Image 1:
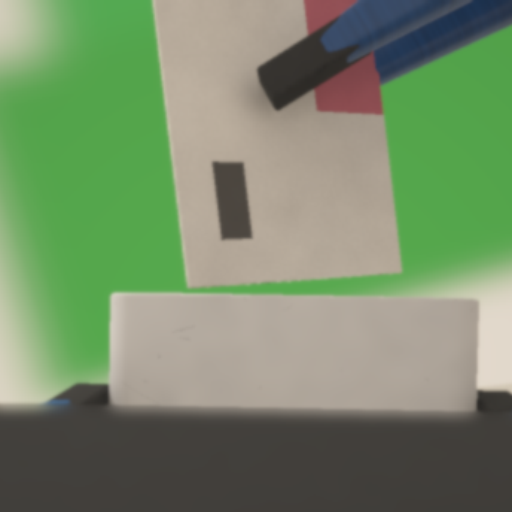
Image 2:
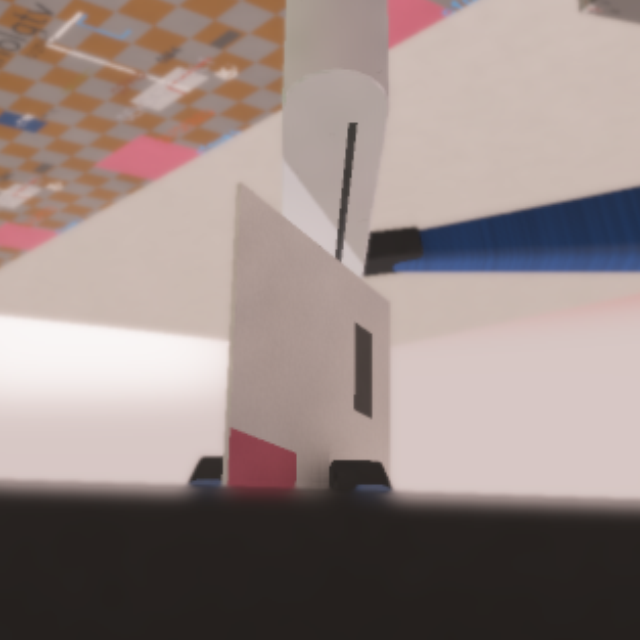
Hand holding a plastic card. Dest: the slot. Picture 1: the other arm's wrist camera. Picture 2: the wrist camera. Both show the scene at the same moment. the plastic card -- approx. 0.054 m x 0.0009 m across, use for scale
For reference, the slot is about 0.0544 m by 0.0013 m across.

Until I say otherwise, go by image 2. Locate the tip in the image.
x=324, y=250
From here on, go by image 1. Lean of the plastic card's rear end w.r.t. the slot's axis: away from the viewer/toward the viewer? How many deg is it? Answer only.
0 degrees
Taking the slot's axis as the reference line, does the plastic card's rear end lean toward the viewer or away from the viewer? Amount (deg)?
0 degrees
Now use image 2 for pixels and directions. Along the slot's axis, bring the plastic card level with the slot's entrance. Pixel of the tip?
x=324, y=230
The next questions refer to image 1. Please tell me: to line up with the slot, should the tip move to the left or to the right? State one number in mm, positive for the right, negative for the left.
+0.6
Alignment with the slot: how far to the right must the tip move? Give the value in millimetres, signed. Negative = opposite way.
+0.6
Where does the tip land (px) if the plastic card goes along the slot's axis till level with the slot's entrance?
x=302, y=297
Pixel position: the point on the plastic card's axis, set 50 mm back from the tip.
x=276, y=54
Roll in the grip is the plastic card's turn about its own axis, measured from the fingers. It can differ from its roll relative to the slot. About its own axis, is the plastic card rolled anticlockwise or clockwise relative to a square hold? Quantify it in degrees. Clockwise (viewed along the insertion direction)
anticlockwise, 30 degrees
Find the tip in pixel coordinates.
x=303, y=279
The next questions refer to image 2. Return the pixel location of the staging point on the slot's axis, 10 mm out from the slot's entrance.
x=341, y=278
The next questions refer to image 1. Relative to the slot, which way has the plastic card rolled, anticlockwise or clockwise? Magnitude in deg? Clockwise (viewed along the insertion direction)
anticlockwise, 30 degrees
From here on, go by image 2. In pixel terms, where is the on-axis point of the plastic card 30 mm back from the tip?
x=320, y=417
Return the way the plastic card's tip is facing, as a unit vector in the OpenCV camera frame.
[0.04, -0.97, 0.26]
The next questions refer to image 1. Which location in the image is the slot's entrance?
x=305, y=297
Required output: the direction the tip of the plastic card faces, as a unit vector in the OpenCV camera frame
[0.12, 0.99, 0.02]
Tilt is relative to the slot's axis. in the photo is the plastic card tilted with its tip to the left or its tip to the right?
right
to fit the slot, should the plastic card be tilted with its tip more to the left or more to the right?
left
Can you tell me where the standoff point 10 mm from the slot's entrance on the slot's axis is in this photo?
x=306, y=250
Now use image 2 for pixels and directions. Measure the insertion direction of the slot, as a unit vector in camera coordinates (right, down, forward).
[0.04, -0.92, 0.39]
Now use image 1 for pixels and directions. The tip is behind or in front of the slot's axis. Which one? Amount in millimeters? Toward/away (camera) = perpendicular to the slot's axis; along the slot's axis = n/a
behind, 3.0 mm
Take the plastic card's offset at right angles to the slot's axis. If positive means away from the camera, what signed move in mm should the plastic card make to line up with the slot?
-3.0 mm
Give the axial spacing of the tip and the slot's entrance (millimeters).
4.0 mm
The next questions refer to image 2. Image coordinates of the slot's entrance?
x=341, y=228
